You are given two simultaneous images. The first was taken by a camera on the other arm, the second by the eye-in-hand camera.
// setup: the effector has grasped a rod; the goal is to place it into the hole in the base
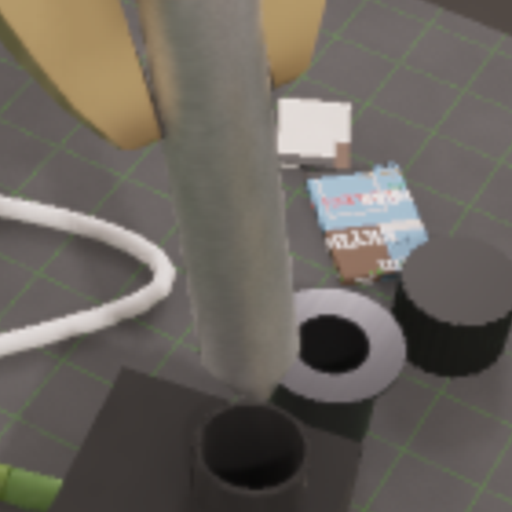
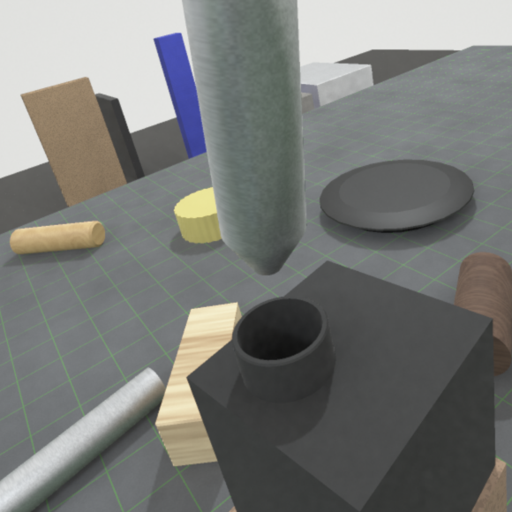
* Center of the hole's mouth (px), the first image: (252,446)
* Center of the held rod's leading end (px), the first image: (255,389)
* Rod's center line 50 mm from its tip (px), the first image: (225,182)
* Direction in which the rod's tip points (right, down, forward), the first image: [0.12, 0.61, 0.78]
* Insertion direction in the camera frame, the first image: [-0.06, 0.55, 0.83]
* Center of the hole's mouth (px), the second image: (279,326)
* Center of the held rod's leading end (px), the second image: (267,264)
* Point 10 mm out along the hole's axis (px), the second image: (271,294)
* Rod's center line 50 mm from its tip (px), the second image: (245,46)
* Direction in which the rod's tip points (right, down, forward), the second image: [0.05, 0.84, 0.53]
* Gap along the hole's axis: 18 mm
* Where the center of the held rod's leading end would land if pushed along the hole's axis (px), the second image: (282,327)
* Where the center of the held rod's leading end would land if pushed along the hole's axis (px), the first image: (248,446)
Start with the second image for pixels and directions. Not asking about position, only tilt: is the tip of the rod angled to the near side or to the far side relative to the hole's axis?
Far side
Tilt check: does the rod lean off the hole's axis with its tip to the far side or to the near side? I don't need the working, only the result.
Far side
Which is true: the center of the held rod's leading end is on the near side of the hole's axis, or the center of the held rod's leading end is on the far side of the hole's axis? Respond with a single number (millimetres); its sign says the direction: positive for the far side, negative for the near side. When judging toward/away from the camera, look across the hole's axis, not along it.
0
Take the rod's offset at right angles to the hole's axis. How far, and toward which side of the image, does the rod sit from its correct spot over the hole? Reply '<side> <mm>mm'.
right 1mm
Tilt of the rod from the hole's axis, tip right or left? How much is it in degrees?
Left, 6.0°
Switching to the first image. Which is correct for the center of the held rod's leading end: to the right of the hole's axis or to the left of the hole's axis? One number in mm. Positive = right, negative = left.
-1
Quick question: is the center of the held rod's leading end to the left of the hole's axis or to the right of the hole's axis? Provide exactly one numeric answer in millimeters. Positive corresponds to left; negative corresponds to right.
1
